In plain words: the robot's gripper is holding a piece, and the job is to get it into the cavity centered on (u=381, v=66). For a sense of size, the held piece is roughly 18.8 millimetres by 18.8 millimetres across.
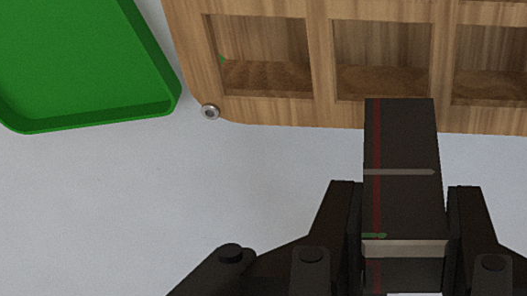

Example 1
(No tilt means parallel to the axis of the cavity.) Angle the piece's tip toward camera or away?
toward

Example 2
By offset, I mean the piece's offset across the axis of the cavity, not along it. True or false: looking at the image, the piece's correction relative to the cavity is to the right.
False

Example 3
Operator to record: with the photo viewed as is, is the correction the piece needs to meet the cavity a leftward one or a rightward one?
Leftward

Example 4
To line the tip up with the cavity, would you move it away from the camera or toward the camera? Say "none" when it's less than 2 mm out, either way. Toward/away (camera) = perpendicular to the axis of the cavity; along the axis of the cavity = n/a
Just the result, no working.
Toward

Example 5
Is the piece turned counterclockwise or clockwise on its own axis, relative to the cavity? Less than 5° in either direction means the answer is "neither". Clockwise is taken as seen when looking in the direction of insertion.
neither

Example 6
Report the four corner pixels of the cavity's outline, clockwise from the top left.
(331, 21), (432, 25), (426, 105), (337, 102)

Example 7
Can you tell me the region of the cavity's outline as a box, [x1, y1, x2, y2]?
[331, 21, 432, 105]

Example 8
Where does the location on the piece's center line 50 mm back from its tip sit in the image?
(403, 258)

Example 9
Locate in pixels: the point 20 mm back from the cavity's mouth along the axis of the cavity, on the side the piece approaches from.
(377, 112)

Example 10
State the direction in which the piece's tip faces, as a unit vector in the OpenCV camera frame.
[-0.02, -0.73, 0.68]

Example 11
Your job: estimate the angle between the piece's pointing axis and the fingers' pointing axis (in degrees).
13°

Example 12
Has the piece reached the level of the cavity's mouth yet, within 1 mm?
No

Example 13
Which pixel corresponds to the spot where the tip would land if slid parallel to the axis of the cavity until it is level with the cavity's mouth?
(399, 103)

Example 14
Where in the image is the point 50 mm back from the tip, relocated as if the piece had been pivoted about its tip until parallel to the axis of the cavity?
(389, 265)
